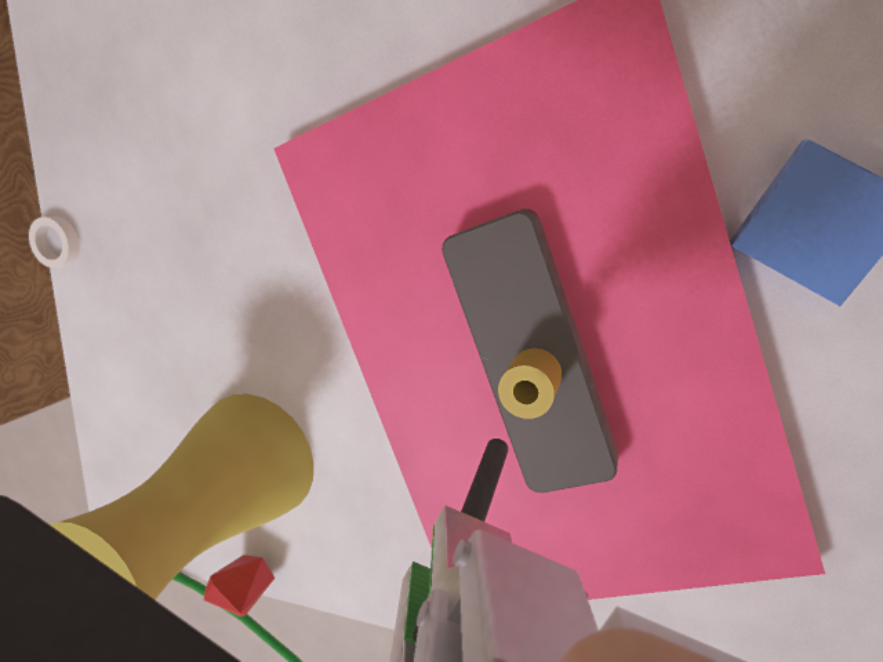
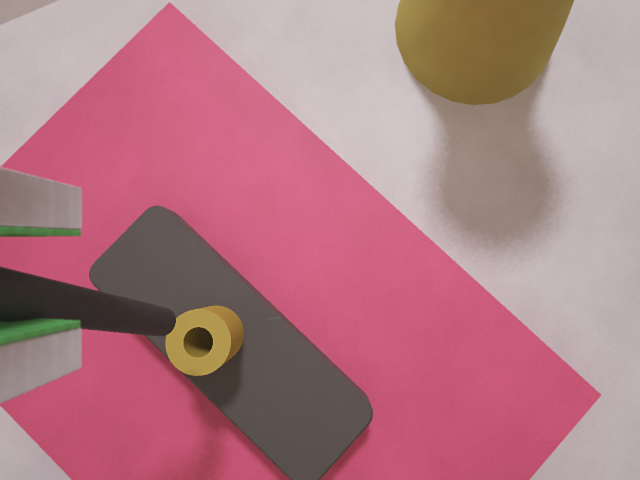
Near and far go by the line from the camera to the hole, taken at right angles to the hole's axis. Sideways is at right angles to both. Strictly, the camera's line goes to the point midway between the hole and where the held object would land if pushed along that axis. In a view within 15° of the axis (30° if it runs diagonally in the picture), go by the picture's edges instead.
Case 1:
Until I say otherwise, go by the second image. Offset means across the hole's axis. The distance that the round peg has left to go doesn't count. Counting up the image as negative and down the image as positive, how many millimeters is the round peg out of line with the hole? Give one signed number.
-8 mm
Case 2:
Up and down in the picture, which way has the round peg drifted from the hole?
Up
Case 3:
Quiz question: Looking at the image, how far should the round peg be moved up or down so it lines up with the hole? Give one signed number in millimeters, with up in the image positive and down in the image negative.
-8 mm
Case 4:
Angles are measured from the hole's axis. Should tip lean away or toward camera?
away
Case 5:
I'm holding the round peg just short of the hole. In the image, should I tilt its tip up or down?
Up
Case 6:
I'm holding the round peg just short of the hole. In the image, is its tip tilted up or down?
Down
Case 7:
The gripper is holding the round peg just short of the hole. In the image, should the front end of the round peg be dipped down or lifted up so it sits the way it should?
up
